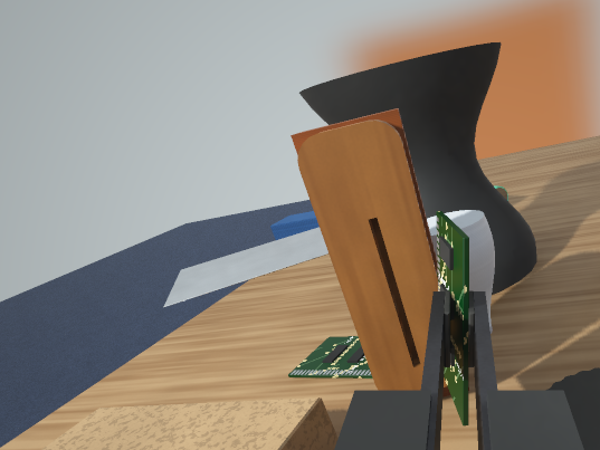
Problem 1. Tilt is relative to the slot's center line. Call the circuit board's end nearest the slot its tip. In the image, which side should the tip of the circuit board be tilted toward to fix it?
Right
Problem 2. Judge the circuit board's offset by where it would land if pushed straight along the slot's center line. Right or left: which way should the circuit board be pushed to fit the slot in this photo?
It should be pushed to the left.
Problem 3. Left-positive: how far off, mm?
-14.0 mm
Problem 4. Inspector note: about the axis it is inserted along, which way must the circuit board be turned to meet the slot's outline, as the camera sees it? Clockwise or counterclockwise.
counterclockwise
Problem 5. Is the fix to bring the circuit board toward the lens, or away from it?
Away from the lens, 1.9 mm.
